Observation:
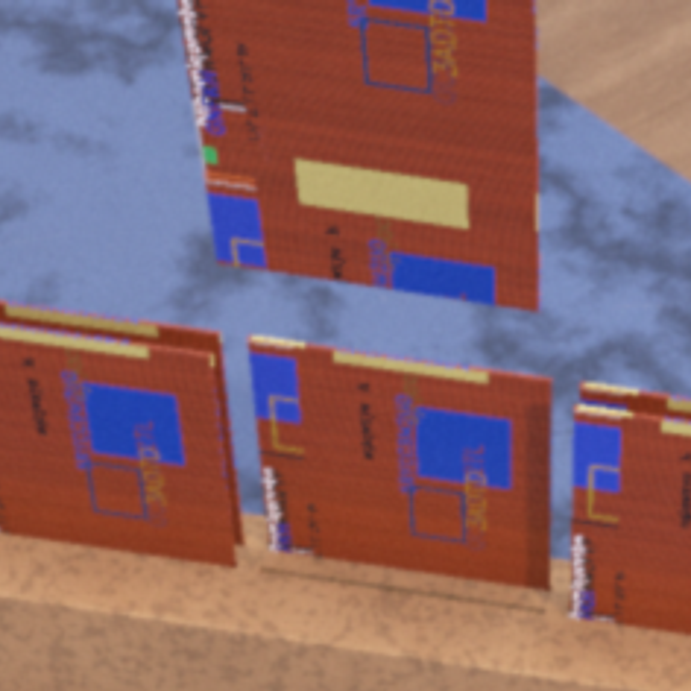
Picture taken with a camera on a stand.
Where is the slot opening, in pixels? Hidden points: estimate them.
(402, 590)
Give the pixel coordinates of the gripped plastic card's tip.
(378, 286)
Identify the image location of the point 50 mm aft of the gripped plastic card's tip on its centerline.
(358, 48)
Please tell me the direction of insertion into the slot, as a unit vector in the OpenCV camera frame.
[-0.04, 0.62, 0.79]
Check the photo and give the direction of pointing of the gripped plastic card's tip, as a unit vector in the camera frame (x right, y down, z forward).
[-0.03, 0.52, 0.85]
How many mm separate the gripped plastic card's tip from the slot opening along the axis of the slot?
75.8 mm
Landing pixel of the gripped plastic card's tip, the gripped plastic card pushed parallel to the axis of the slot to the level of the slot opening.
(395, 608)
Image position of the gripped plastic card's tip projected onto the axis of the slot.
(385, 268)
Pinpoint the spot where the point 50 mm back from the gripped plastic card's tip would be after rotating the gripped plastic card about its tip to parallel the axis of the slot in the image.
(363, 23)
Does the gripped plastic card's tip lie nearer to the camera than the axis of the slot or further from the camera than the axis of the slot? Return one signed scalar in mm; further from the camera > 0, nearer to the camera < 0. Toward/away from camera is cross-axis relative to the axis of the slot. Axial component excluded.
-4.7
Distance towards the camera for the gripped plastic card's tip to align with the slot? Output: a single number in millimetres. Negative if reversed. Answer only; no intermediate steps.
-4.7
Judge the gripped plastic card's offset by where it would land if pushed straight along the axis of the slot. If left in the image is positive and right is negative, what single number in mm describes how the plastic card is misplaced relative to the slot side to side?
+1.4 mm
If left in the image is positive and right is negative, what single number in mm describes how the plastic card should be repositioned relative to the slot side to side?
-1.4 mm
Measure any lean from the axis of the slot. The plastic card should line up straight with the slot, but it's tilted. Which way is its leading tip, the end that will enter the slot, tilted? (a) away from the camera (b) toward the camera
a
